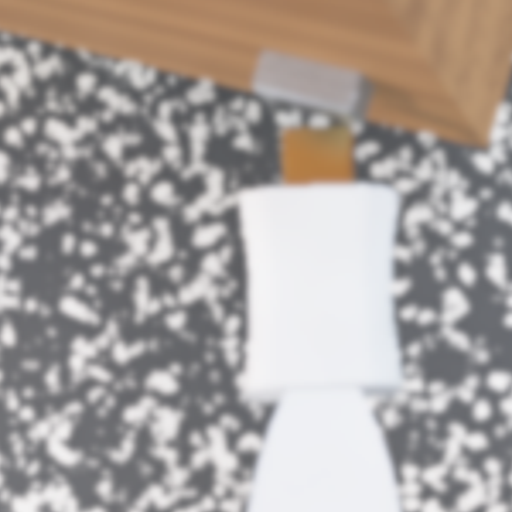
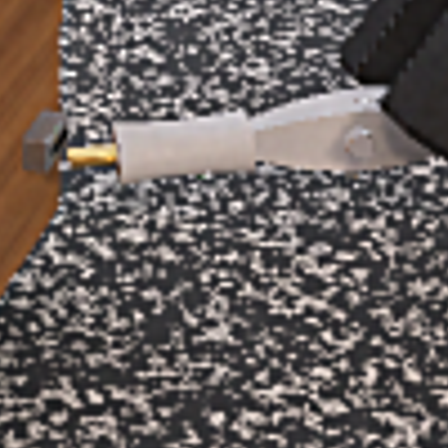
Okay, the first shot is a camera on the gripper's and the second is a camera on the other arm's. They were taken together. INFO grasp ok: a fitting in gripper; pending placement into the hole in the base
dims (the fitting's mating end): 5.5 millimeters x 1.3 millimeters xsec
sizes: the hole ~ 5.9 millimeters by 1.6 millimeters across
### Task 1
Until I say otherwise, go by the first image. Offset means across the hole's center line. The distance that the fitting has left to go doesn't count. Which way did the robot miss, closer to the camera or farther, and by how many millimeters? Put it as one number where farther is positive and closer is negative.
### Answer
+1.9 mm
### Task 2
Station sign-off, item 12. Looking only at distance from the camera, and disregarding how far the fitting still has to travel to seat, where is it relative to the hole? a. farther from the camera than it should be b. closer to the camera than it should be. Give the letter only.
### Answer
a
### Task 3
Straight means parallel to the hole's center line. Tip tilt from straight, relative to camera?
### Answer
12.0° away from the camera.
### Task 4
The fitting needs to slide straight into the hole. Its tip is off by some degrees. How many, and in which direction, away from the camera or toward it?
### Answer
12.0 degrees, away from the camera.
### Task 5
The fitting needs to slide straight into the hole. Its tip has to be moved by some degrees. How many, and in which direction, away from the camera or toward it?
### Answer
12.0 degrees, toward the camera.
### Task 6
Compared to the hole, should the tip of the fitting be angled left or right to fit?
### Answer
Right.
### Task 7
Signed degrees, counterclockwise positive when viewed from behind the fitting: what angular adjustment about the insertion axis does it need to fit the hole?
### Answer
+11.4
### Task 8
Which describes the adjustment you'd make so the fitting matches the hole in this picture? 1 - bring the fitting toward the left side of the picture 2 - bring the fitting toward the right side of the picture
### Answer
1
